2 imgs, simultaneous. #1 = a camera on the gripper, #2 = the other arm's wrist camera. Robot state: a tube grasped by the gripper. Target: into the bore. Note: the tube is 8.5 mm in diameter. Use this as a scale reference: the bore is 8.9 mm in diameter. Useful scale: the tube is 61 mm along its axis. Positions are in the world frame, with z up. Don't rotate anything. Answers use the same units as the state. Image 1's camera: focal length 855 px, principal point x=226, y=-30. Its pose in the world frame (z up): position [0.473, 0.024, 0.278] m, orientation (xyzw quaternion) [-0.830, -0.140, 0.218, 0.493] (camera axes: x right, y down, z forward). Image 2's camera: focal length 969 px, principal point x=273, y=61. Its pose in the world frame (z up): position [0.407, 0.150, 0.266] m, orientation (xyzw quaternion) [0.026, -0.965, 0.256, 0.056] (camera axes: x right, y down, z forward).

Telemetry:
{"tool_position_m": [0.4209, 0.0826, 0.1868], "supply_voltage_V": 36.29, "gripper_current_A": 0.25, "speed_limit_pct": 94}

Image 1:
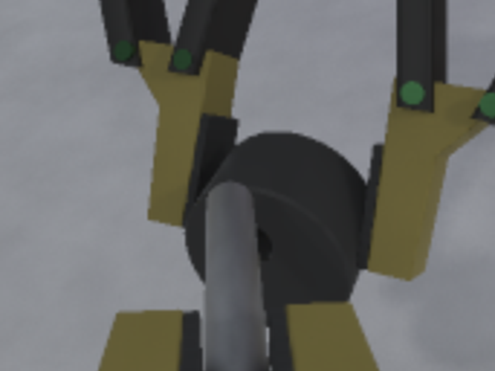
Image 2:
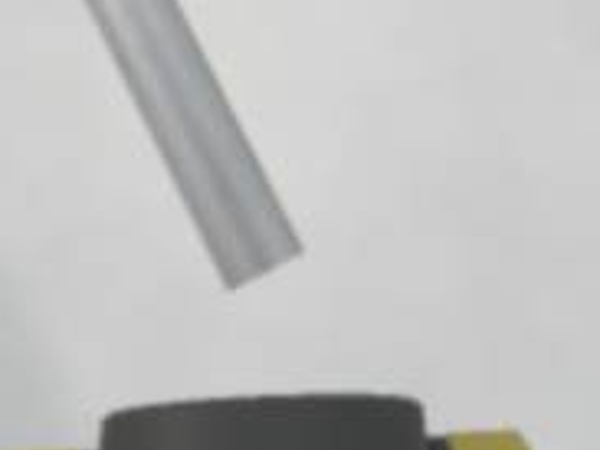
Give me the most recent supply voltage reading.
36.29 V
